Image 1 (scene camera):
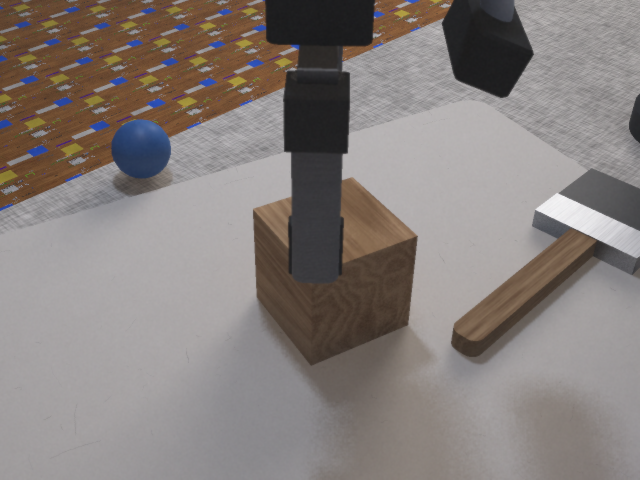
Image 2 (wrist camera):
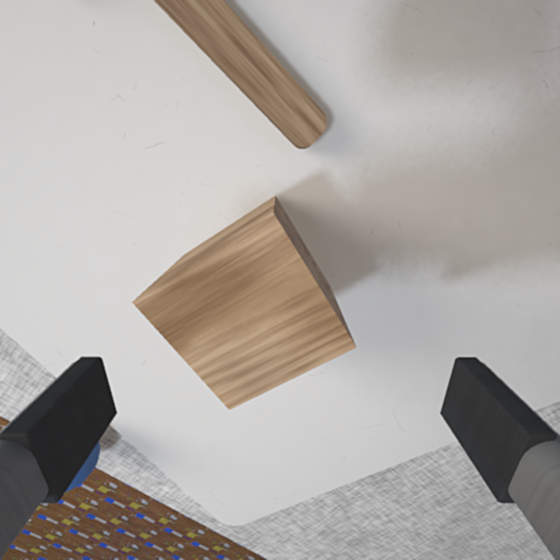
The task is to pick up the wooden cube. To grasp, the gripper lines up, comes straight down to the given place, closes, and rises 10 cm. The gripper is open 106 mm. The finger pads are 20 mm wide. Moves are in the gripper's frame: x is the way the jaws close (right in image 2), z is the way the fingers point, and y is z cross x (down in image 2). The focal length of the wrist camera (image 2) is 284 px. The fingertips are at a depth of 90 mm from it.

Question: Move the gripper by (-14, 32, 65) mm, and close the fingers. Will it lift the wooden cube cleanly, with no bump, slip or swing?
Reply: No.
